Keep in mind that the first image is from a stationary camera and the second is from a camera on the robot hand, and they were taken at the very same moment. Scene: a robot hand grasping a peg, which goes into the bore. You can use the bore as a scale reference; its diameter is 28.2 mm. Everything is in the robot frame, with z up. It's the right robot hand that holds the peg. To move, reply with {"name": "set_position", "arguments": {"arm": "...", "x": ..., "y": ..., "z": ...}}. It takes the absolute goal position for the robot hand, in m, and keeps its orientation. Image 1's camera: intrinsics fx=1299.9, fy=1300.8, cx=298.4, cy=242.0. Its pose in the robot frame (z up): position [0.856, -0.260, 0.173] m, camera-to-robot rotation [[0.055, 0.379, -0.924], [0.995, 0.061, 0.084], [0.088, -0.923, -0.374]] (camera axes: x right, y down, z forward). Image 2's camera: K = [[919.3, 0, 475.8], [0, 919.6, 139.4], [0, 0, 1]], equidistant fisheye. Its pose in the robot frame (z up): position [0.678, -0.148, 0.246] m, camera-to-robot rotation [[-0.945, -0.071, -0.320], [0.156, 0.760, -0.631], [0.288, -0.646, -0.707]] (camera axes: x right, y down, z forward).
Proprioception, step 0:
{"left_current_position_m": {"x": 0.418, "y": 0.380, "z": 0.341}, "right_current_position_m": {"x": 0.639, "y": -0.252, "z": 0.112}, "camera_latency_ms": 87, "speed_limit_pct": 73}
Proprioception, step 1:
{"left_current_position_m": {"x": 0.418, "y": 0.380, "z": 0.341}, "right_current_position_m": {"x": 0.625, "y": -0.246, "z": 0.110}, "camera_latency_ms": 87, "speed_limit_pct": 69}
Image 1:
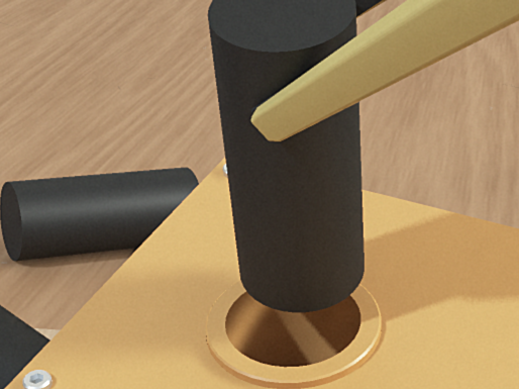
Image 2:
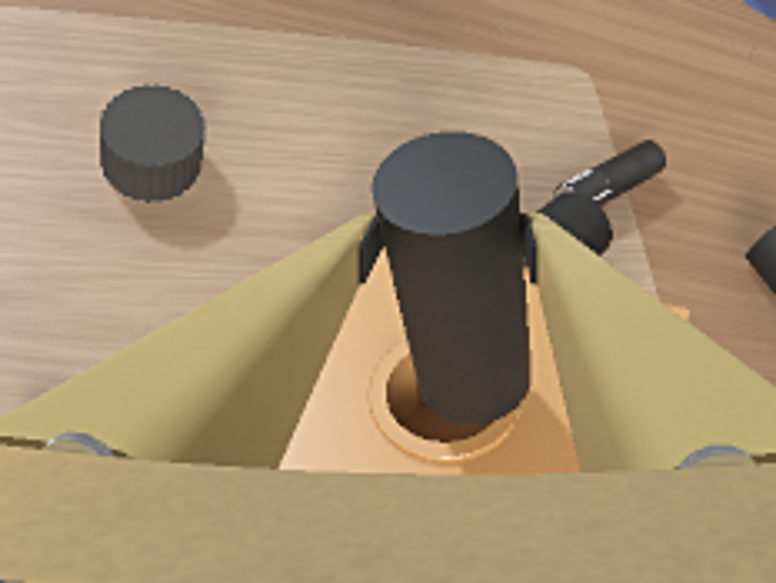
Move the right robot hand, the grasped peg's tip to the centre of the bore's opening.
{"name": "set_position", "arguments": {"arm": "right", "x": 0.629, "y": -0.247, "z": 0.100}}
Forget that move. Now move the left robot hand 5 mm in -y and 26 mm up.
{"name": "set_position", "arguments": {"arm": "left", "x": 0.418, "y": 0.375, "z": 0.367}}
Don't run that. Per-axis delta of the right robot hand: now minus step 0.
{"x": -0.014, "y": 0.006, "z": -0.002}
